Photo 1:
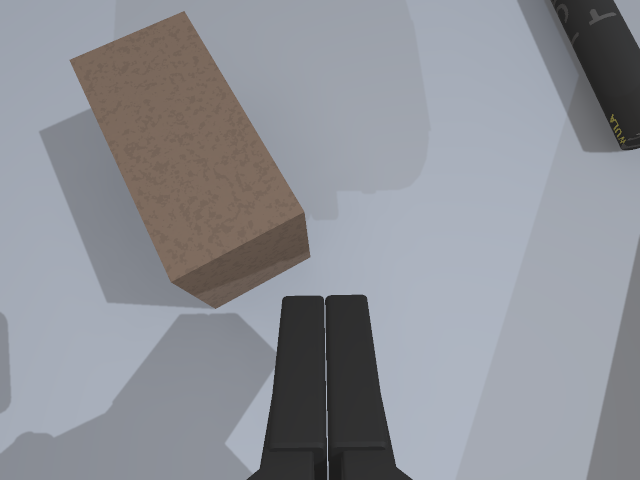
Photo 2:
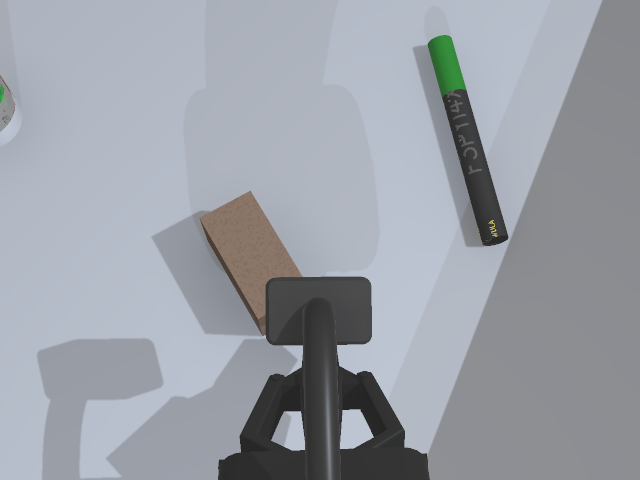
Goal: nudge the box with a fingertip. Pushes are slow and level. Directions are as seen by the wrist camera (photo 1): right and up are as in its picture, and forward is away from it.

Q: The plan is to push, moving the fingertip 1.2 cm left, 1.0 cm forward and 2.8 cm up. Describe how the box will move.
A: It slides, and turns counterclockwise by about 5° (seen from above).

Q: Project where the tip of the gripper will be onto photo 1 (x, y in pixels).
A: [276, 204]

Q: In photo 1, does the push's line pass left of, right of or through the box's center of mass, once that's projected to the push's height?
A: Right of it

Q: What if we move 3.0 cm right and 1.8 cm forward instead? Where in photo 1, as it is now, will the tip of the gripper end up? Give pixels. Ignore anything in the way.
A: [438, 313]

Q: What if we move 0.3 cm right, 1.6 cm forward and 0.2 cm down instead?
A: [335, 323]

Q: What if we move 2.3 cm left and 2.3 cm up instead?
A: [223, 224]

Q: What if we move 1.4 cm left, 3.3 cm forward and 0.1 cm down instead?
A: [278, 309]

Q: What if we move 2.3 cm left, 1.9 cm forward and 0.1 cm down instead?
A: [240, 318]

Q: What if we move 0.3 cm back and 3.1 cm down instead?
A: [325, 472]

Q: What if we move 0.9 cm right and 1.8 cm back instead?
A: [376, 350]
